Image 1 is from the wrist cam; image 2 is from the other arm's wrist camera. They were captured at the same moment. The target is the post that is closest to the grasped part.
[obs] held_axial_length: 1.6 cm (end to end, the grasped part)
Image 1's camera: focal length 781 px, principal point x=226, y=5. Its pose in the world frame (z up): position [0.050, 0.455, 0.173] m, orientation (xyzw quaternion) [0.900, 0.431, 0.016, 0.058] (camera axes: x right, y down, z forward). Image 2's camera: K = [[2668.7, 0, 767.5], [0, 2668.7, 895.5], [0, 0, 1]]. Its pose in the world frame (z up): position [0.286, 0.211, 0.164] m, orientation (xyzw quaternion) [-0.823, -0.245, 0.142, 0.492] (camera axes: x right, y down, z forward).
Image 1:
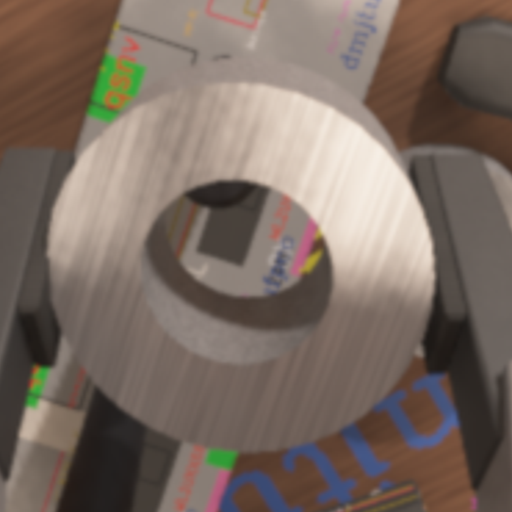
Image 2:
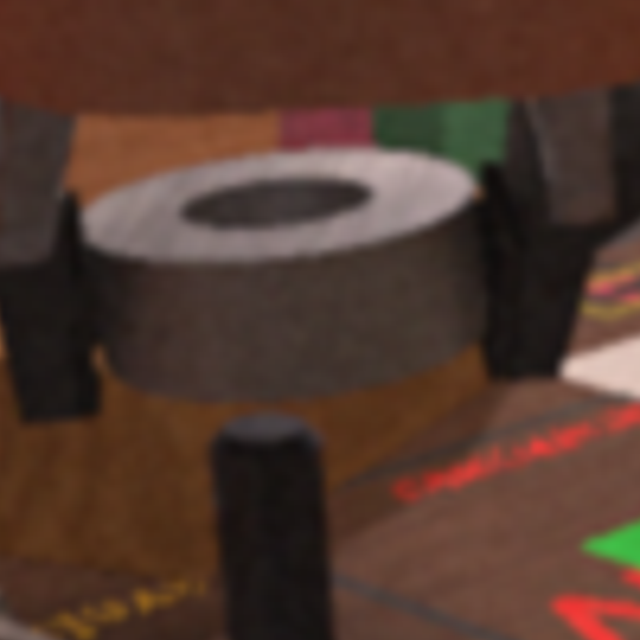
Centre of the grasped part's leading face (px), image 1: x=245, y=218
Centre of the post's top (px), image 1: x=216, y=170
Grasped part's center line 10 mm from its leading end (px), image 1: x=239, y=251
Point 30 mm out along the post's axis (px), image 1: x=206, y=262
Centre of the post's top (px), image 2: x=263, y=425
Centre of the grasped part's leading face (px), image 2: x=297, y=339
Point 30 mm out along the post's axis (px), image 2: x=241, y=163
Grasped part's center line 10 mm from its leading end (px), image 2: x=284, y=252
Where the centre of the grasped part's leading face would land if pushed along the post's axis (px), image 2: x=304, y=430
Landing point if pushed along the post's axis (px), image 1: x=245, y=189

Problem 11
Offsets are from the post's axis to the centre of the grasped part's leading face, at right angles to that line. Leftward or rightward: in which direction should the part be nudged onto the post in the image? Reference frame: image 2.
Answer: Leftward

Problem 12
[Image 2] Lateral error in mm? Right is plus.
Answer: 4.6 mm

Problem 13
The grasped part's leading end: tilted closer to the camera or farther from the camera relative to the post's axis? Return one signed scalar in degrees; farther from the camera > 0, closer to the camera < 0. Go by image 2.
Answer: 1

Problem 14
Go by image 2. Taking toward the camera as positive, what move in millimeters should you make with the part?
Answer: -2.3 mm

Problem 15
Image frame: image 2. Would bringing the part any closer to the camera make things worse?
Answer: Yes

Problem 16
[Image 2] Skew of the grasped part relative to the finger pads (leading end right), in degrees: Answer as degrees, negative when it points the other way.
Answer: 4

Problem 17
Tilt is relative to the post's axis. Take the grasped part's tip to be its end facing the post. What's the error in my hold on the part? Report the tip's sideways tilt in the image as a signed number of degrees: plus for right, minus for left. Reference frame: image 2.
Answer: 4°

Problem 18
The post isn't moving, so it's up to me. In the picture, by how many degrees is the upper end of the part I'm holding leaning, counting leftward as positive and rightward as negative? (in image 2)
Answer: 4°
